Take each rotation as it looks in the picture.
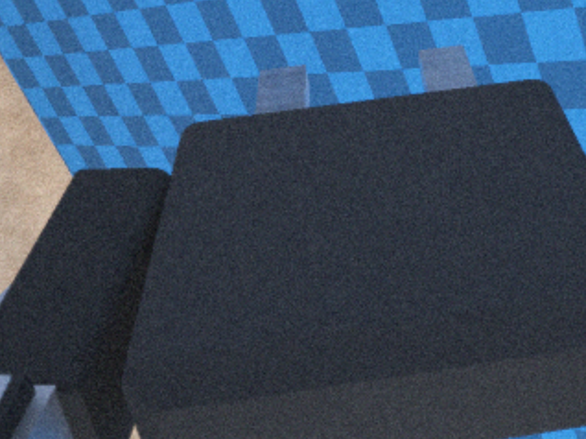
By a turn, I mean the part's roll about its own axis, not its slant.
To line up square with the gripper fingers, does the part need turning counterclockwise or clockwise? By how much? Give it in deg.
Clockwise, 3.1 degrees
